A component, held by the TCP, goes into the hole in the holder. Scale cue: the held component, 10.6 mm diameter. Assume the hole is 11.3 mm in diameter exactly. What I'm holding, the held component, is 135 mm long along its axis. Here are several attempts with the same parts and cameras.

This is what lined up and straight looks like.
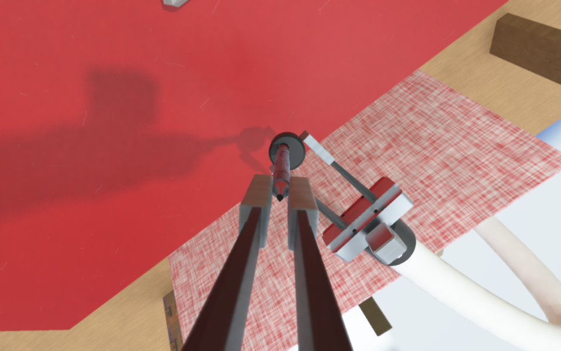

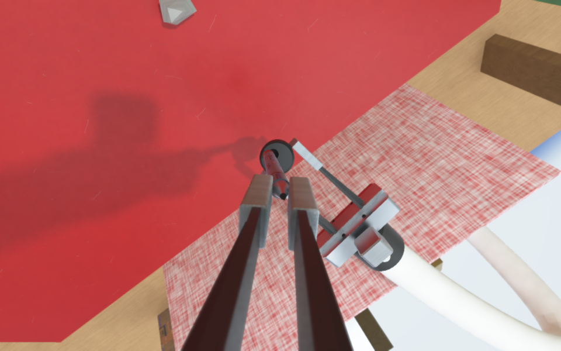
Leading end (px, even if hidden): (268, 155)
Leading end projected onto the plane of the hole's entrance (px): (270, 152)

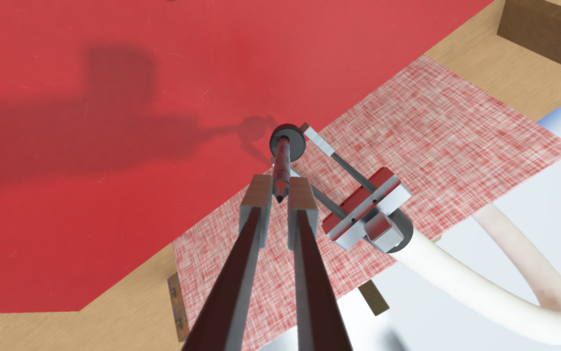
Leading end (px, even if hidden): (283, 143)
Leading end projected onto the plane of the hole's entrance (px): (283, 140)

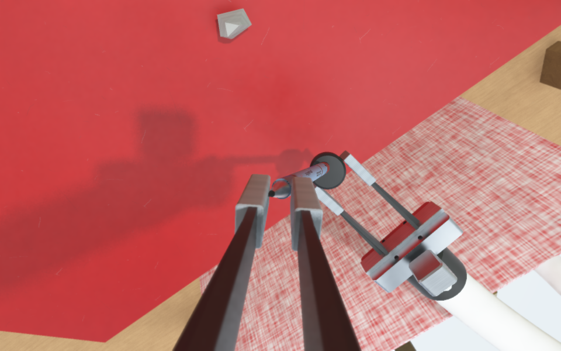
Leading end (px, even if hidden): (324, 167)
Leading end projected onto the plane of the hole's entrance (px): (323, 165)

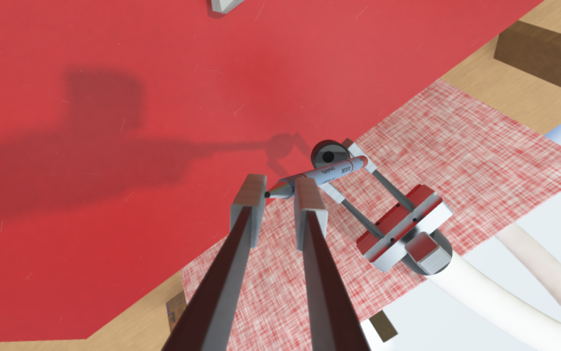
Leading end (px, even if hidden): (362, 161)
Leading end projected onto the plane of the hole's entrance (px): (355, 156)

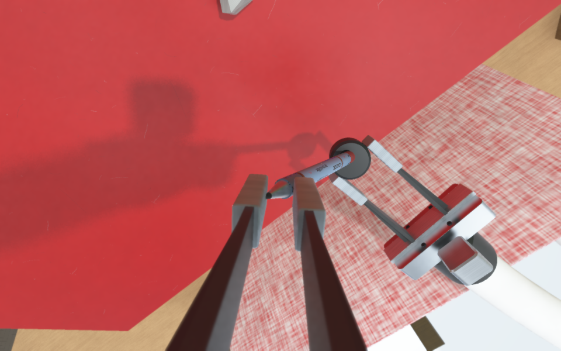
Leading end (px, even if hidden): (349, 156)
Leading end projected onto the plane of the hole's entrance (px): (348, 156)

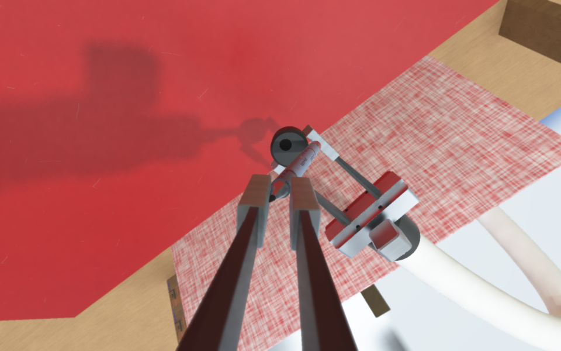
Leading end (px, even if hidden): (315, 146)
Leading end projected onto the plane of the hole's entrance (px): (315, 145)

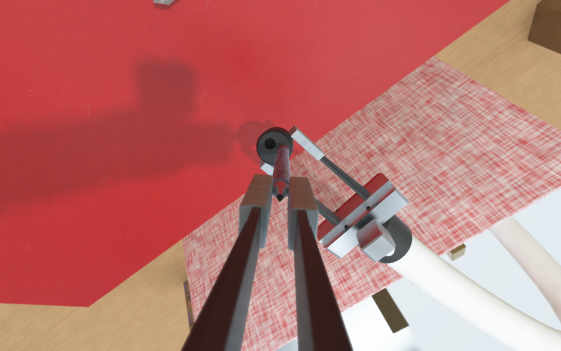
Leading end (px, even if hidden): (283, 150)
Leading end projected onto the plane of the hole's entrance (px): (284, 147)
